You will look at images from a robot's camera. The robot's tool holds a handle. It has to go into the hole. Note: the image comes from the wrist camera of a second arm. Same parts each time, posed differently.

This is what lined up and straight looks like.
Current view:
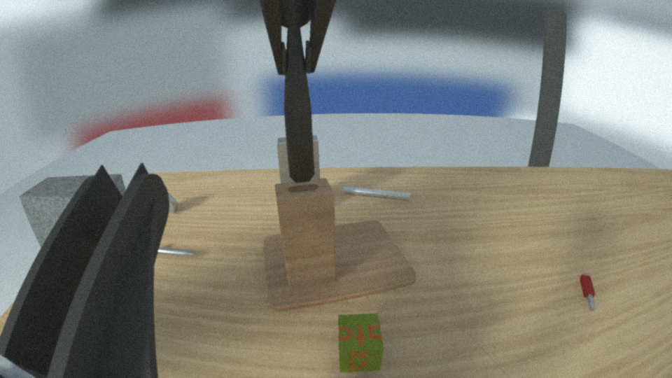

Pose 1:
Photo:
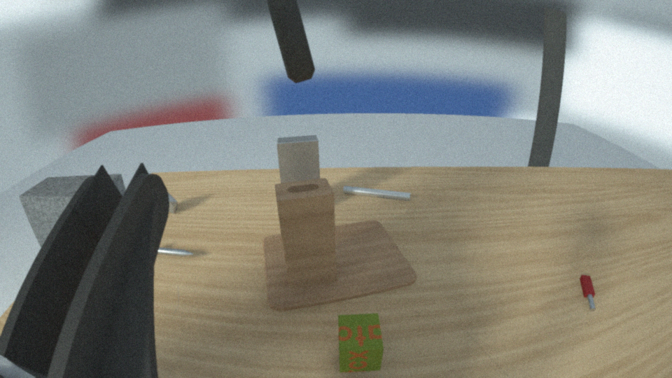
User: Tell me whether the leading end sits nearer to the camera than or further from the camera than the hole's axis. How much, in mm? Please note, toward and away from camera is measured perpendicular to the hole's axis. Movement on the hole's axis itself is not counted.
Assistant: 2.1 mm nearer
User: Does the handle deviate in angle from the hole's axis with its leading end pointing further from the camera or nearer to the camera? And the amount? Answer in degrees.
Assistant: 1.3° further
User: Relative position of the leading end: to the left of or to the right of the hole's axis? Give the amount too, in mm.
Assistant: 3.7 mm right
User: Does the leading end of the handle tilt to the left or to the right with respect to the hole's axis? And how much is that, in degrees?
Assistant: 12.3° right
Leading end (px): (303, 80)

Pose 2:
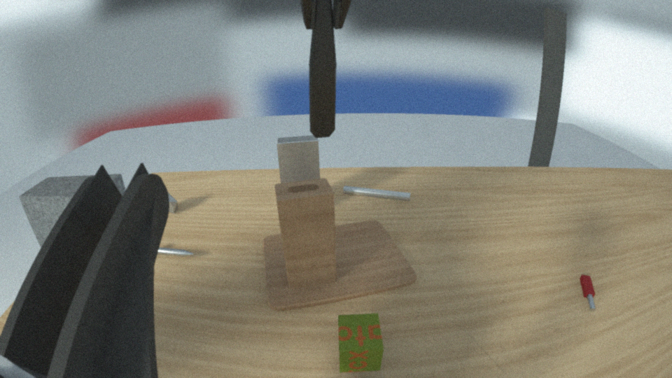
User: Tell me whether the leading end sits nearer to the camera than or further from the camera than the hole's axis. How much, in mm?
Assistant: 9.5 mm further
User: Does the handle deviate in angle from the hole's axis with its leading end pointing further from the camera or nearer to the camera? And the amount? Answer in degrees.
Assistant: 8.1° further
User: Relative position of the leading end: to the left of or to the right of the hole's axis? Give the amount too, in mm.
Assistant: 12.7 mm right
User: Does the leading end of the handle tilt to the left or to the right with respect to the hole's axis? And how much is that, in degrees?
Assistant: 1.8° left
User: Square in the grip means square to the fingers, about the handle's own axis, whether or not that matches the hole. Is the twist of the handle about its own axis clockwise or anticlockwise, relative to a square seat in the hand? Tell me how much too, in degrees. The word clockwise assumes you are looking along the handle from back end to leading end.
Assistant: 0.0°
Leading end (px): (322, 136)

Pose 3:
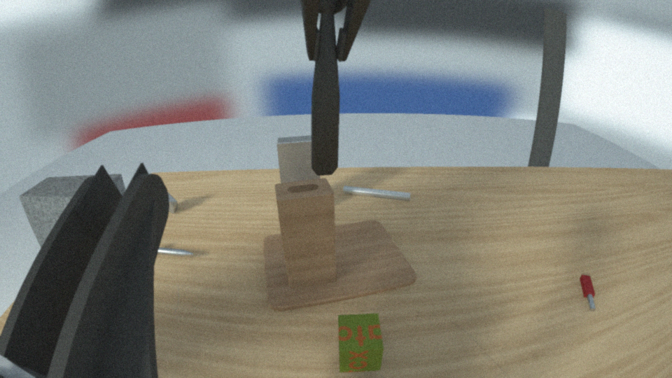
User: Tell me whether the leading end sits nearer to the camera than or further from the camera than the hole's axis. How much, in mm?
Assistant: 6.2 mm nearer
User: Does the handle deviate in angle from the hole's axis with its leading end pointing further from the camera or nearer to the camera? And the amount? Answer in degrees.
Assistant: 1.2° nearer
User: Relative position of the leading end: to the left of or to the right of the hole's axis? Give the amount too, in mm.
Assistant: 12.4 mm right
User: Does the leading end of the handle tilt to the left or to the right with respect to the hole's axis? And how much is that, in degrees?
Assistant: 2.9° left
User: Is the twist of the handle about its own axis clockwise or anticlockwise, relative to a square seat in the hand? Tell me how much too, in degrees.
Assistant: 0.1° clockwise
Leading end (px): (324, 174)

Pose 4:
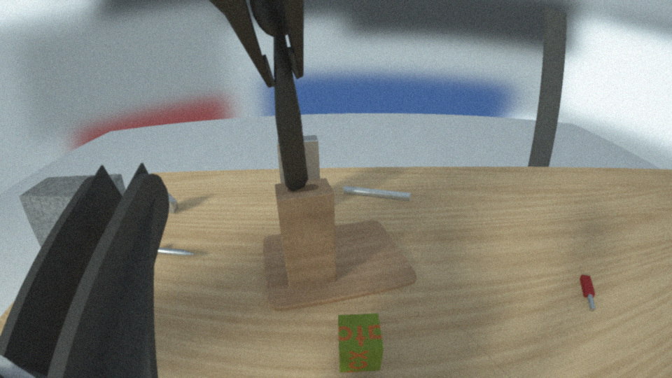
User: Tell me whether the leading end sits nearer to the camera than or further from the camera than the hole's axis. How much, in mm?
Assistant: 0.3 mm nearer
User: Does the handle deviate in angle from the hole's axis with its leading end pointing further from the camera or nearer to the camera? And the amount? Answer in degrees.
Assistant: 1.2° further
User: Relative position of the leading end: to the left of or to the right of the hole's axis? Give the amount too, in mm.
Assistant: 3.0 mm left
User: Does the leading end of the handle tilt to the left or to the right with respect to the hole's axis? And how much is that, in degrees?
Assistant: 2.9° right
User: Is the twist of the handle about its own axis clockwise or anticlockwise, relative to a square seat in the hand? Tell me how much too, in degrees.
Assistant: 21.9° anticlockwise
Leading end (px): (297, 188)

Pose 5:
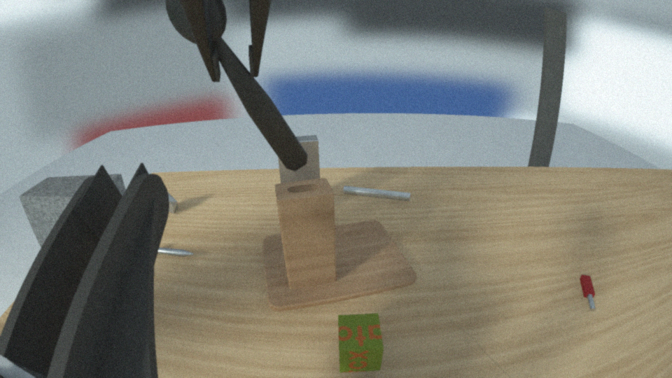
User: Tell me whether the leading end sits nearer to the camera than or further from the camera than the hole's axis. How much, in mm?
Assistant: 4.5 mm further
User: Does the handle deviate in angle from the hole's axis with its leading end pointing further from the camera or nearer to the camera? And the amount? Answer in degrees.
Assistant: 5.0° further
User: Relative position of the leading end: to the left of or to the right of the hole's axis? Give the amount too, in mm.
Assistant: 0.5 mm left
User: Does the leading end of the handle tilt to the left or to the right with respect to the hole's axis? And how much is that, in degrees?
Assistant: 27.7° right
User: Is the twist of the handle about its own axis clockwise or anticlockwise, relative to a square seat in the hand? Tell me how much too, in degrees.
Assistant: 0.4° anticlockwise
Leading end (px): (300, 166)
